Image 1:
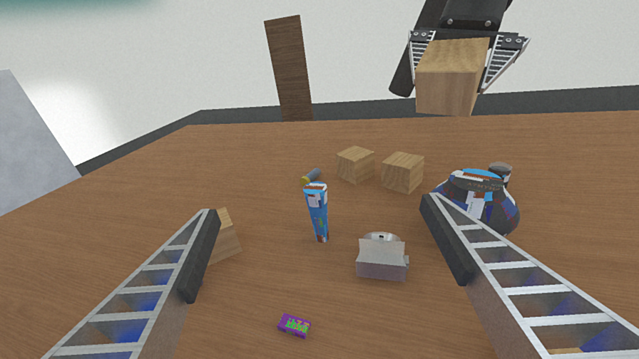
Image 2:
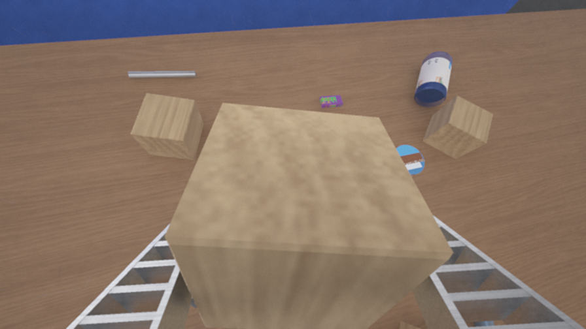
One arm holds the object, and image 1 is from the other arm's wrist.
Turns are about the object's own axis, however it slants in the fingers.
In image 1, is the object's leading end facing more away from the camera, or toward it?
toward
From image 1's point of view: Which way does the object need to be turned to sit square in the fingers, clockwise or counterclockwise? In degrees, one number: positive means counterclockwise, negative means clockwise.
-10
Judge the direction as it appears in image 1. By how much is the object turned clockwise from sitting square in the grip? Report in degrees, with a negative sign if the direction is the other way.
-10
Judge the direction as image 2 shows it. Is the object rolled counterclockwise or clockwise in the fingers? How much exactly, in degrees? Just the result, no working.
10 degrees clockwise
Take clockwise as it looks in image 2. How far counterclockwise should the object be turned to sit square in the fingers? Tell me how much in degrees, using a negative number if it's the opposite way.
10
